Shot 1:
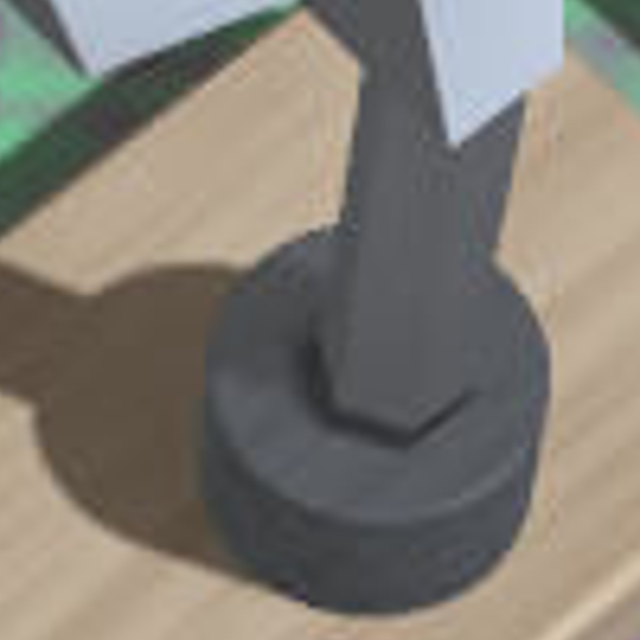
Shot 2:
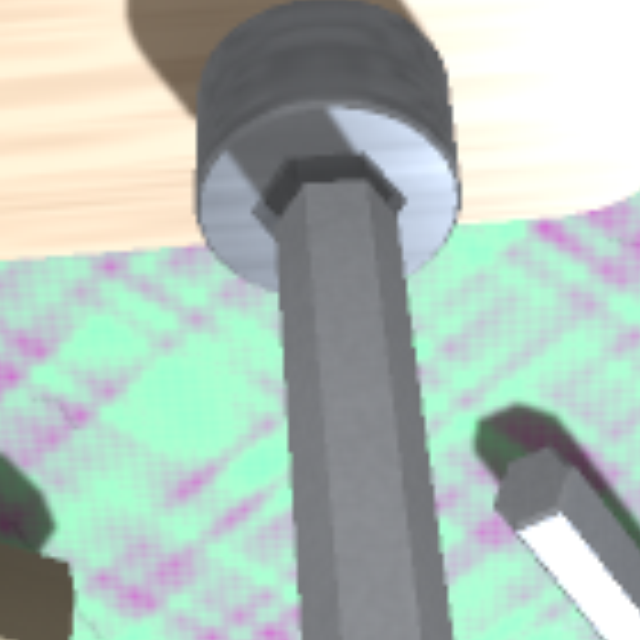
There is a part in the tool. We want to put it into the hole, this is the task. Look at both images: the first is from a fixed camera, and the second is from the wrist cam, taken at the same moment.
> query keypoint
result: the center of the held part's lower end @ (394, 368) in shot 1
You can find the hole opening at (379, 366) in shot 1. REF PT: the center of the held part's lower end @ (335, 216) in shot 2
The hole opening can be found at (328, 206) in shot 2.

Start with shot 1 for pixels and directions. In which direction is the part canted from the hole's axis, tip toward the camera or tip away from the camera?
toward

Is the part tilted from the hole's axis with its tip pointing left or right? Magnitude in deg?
1.2° left

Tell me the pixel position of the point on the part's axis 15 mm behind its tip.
(421, 214)

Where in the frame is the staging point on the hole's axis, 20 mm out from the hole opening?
(405, 167)

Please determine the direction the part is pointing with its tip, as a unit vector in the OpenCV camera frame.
[-0.06, 0.44, 0.89]

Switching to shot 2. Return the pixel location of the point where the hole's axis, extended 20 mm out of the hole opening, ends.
(339, 445)

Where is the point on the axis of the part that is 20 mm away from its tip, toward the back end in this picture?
(359, 455)

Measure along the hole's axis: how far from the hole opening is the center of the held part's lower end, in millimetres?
0 mm

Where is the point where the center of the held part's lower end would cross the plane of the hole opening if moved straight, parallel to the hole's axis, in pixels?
(335, 213)

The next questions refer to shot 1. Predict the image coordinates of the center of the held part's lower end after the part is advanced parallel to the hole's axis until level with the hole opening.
(394, 371)
